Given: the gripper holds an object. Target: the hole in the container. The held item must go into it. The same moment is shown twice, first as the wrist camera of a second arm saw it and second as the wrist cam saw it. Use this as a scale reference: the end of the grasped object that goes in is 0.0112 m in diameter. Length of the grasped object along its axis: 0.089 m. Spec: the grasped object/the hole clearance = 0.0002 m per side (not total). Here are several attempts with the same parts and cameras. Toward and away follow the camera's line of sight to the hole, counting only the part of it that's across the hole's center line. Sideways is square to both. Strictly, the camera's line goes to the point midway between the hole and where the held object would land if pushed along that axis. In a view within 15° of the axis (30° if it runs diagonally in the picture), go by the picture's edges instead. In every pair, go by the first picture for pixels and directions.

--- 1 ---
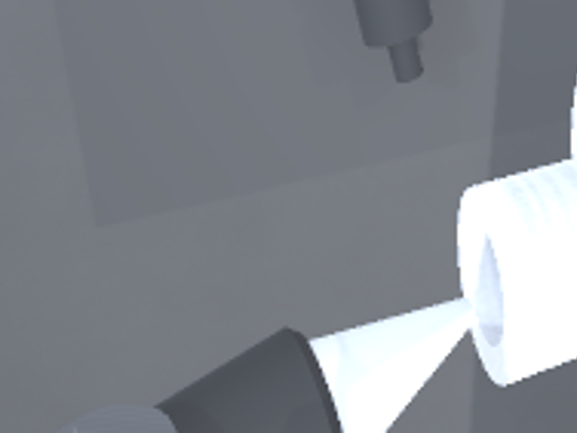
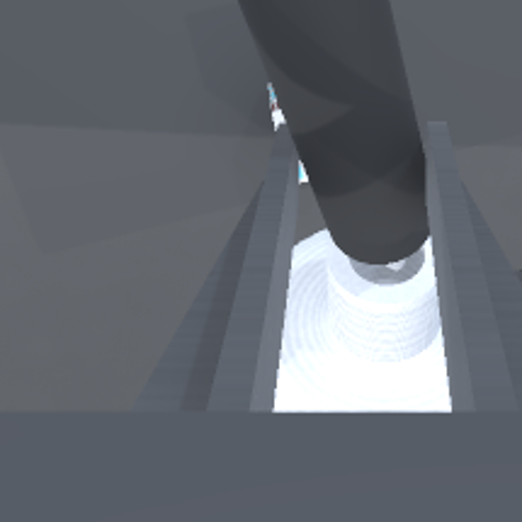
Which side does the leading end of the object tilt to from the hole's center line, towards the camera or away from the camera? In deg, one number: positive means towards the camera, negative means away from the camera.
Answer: -2
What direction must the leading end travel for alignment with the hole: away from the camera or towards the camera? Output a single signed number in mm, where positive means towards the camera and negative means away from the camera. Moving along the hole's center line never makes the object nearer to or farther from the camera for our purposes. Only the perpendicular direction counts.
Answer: -4
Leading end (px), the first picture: [470, 308]
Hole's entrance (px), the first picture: [484, 282]
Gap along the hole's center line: 3 mm

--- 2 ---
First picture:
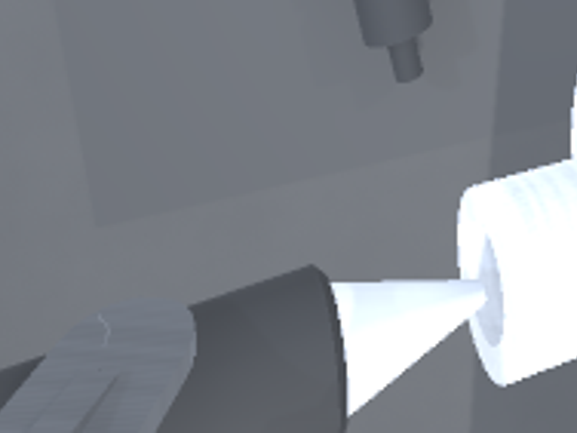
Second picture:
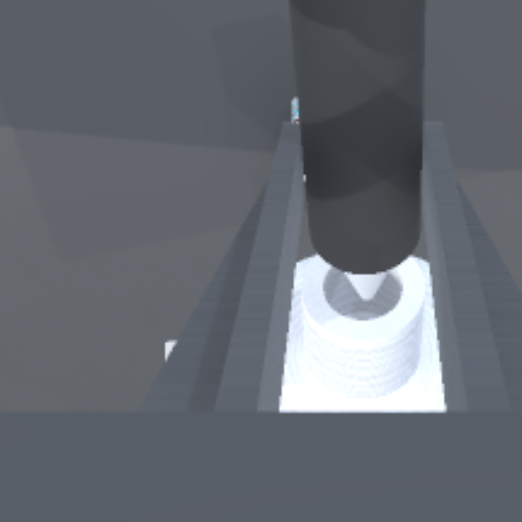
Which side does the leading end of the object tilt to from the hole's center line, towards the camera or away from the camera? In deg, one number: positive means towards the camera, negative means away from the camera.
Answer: -1
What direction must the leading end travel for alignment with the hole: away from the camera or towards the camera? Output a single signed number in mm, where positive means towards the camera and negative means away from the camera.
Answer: -2
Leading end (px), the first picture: [481, 291]
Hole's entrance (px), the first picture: [484, 282]
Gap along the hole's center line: 1 mm

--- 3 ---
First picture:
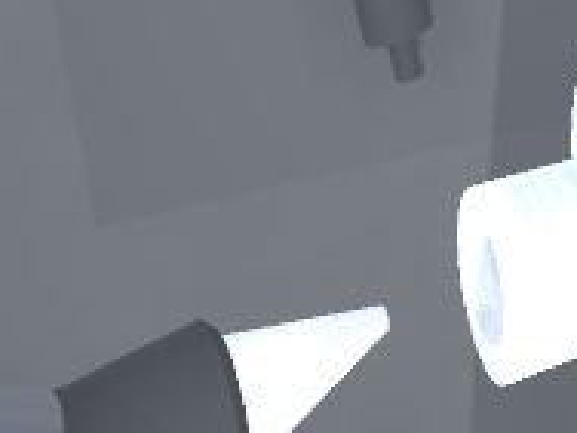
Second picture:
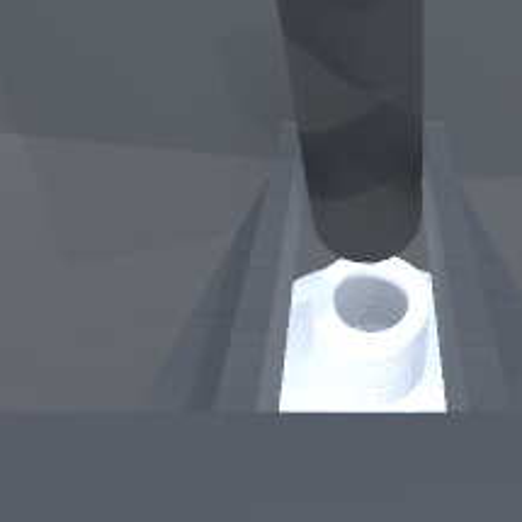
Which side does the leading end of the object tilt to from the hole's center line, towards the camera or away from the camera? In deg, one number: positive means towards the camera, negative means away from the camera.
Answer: -9
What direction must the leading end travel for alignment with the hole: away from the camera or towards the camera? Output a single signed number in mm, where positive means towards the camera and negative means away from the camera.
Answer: 0
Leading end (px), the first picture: [383, 318]
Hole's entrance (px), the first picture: [484, 282]
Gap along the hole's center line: 11 mm

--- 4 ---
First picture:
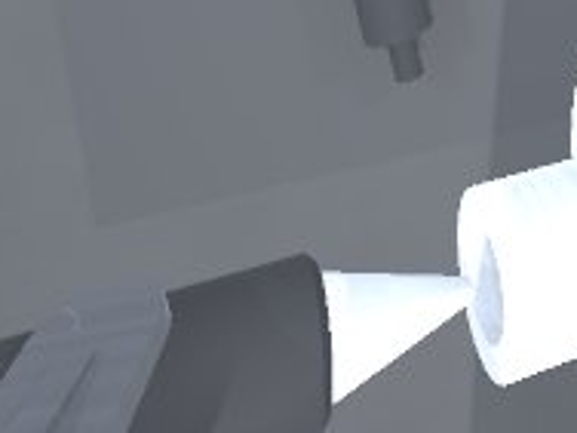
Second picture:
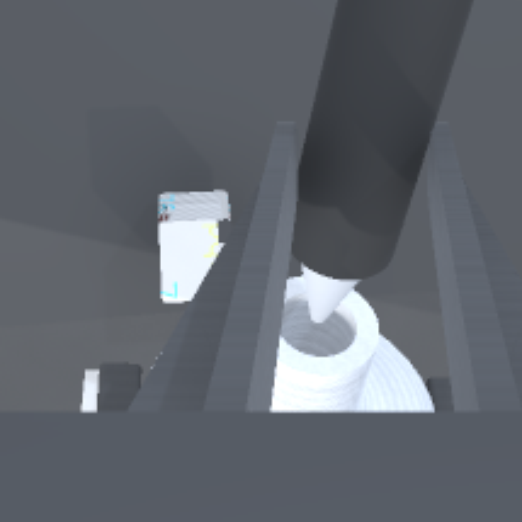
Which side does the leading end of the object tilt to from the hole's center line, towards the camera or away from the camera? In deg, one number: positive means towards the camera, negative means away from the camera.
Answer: 0
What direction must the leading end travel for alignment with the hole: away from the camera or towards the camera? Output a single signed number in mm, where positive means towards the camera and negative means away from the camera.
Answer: 0
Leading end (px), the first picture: [470, 288]
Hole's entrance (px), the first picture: [484, 282]
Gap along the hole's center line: 2 mm

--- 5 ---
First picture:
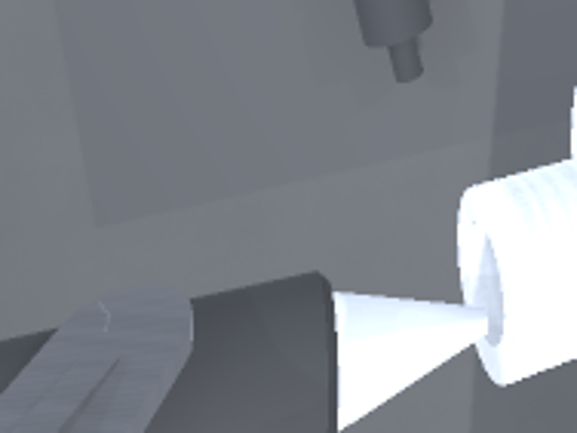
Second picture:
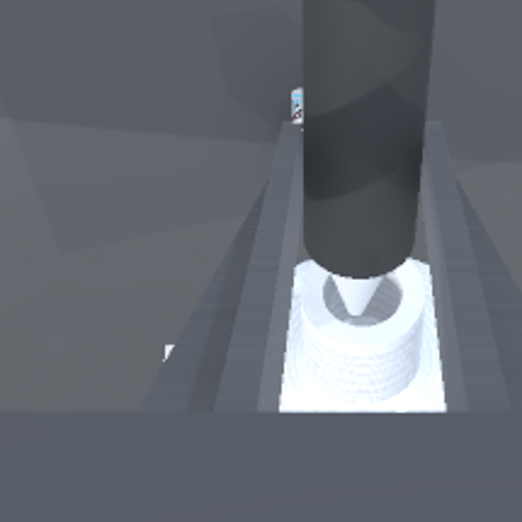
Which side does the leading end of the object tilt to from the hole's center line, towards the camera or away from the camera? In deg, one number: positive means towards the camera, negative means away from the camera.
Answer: 2
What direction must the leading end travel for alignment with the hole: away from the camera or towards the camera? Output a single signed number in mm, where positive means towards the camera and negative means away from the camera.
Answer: -2
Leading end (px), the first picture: [484, 320]
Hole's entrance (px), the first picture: [484, 282]
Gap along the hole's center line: 1 mm

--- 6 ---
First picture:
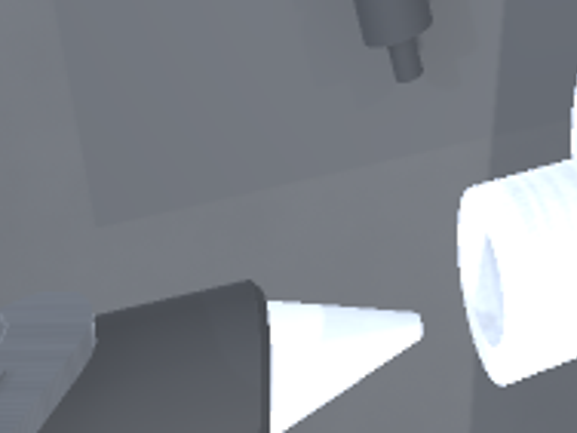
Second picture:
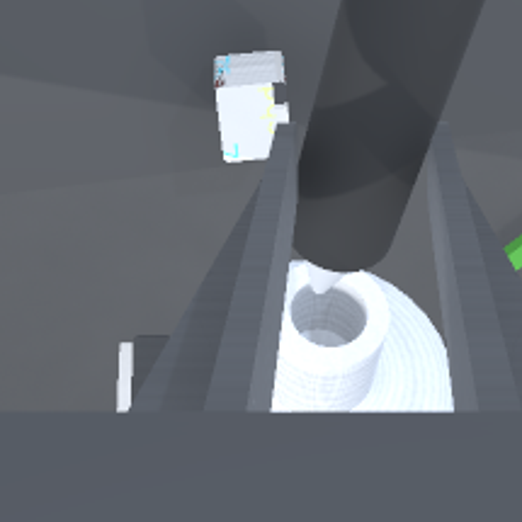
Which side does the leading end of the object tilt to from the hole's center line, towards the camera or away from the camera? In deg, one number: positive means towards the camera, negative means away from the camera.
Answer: -3
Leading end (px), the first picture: [418, 325]
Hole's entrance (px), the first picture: [484, 282]
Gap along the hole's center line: 7 mm
